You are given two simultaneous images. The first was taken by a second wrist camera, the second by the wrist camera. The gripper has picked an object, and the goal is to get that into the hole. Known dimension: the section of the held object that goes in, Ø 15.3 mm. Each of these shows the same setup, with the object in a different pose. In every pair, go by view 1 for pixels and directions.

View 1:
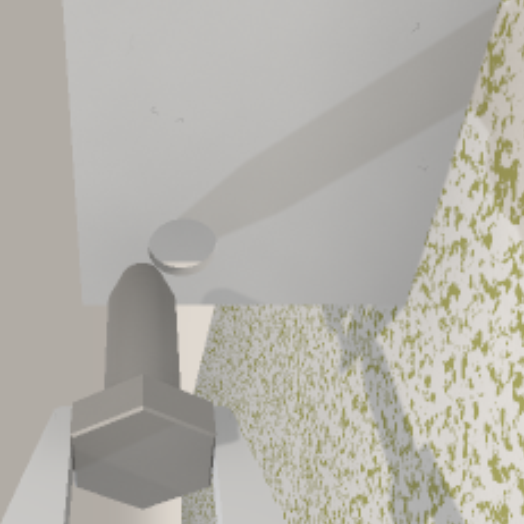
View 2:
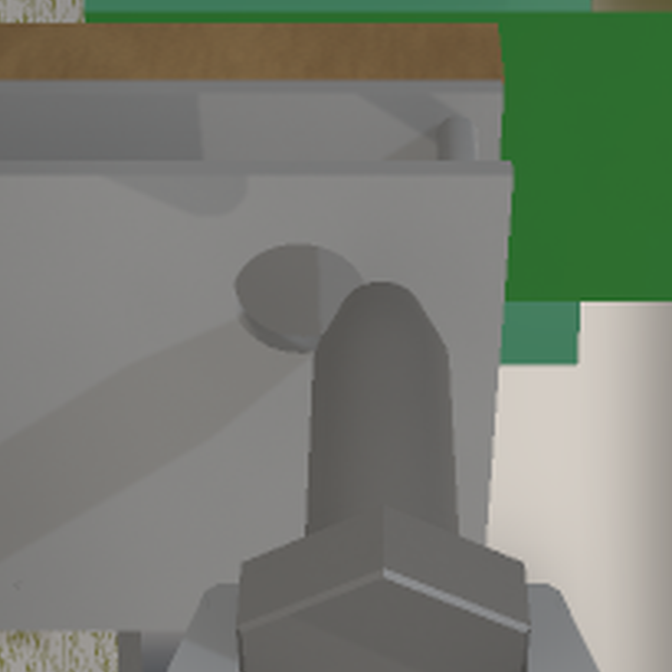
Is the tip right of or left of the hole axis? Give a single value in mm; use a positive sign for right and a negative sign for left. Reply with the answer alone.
-9.9

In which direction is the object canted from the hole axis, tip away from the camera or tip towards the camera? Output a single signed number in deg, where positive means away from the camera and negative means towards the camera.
0

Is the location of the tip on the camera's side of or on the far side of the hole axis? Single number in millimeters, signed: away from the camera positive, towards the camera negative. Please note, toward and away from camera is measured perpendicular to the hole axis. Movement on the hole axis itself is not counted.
3.0

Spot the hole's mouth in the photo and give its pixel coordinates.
[182, 248]

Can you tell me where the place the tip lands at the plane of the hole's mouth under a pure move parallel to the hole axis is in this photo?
[141, 260]

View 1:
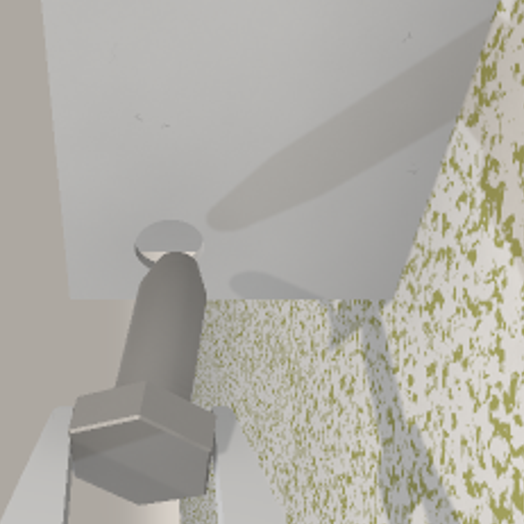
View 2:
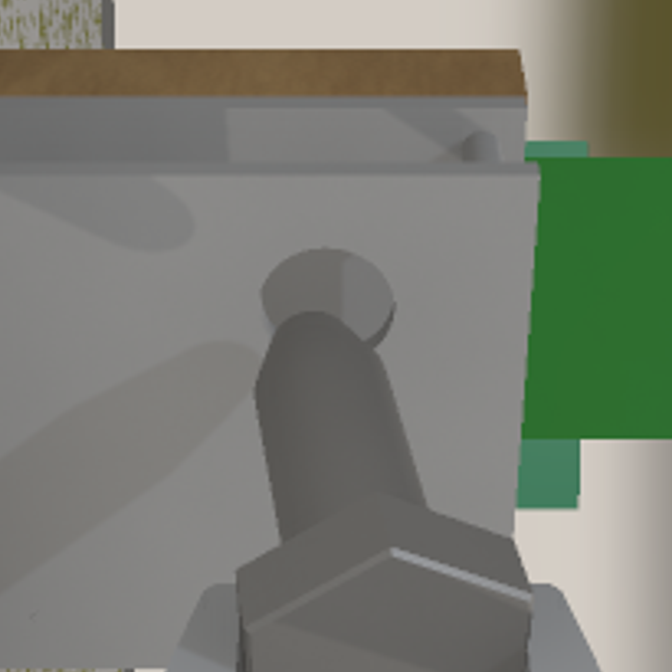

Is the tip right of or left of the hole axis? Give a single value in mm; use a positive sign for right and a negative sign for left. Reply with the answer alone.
1.7

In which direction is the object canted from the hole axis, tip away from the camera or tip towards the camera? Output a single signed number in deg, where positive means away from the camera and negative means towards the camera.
1

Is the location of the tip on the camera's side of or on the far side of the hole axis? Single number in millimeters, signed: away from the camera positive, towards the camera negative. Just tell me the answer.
-0.4

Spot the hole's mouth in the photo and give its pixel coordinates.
[169, 247]

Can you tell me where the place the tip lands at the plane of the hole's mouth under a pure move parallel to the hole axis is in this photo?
[176, 245]

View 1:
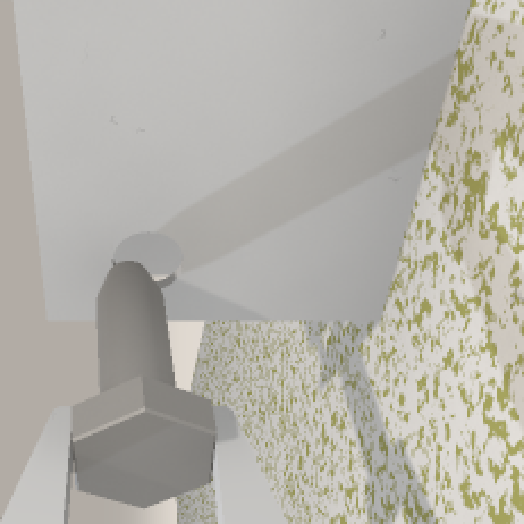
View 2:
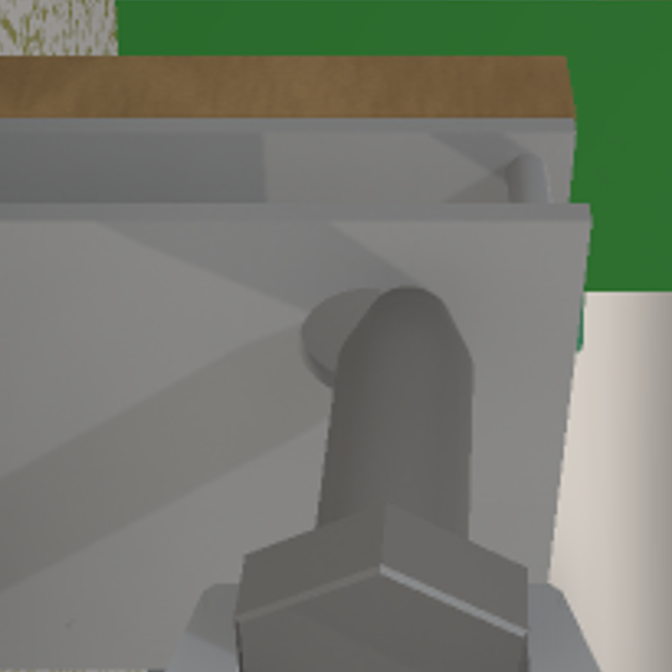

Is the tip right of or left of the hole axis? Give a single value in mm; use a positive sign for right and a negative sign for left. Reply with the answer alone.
-4.8

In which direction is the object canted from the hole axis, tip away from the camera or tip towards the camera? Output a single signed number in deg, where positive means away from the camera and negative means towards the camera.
-2

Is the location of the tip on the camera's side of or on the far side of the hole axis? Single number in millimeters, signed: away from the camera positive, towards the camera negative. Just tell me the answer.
4.0

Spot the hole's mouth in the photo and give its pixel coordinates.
[148, 262]

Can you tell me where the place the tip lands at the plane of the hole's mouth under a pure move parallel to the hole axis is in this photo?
[127, 276]

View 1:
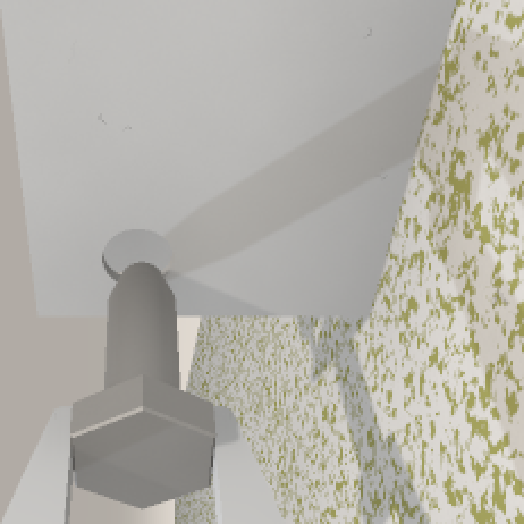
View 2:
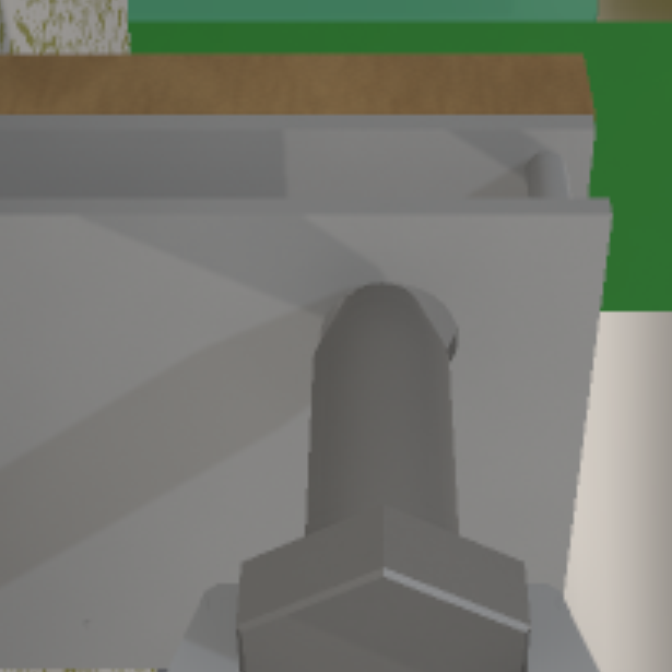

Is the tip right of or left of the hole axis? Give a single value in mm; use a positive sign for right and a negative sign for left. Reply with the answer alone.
0.9

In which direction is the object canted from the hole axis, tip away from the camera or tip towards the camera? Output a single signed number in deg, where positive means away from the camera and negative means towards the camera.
0

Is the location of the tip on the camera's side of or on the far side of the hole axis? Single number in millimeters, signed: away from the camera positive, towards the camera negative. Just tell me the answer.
4.6

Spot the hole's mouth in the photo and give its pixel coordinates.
[137, 258]

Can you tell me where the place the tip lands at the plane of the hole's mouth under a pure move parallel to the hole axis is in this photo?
[141, 274]
